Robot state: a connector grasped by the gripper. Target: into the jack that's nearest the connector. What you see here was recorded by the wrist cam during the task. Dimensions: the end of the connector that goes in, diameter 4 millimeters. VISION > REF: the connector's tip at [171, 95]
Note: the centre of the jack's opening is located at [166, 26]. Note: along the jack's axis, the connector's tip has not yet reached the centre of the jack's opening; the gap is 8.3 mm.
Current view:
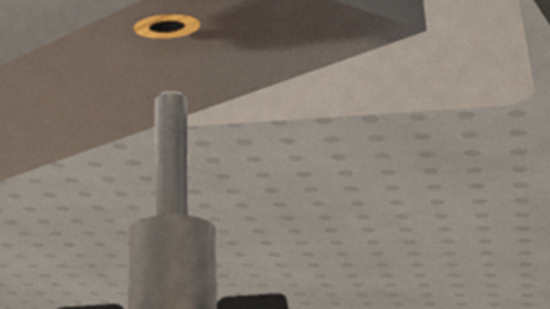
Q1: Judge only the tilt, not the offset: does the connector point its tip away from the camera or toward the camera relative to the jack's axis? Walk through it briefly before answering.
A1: If it were straight, the connector would be seen about 73° from end-on
It's seen about 63° from end-on
Its rear end leans 73 - 63 = 10° toward the camera, so its tip points away from the camera
=> Away
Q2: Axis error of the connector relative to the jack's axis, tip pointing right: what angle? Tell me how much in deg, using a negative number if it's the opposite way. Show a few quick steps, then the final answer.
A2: Tip at [171, 95]
20 mm back along its center line: [172, 245]
If it were straight, that would be at [182, 252]
The difference has a component of 9.1 px left
At about 8.23 px/mm, that's 9.1 / 8.23 = 1.1 mm
Its rear end leans asin(1.1 / 20) = 3° that way, so its tip points right
=> 3
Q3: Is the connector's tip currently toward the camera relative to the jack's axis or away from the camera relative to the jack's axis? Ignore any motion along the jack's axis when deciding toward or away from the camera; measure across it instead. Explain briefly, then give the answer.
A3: Tip at [171, 95], jack at [166, 26]
Gap along the axis ≈ 8.3 mm
Pushed straight in, it lands at [166, 33]
Its miss has a component of 6.6 px away from the camera
Scale that way ≈ 2.74 px/mm
Offset = 6.6 / 2.74 = 2.4 mm
=> Away
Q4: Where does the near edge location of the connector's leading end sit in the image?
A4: [170, 90]
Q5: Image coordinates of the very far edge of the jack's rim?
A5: [167, 32]
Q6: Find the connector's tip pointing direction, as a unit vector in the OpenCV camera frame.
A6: [-0.01, -0.94, 0.35]
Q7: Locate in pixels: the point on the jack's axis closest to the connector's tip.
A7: [171, 90]
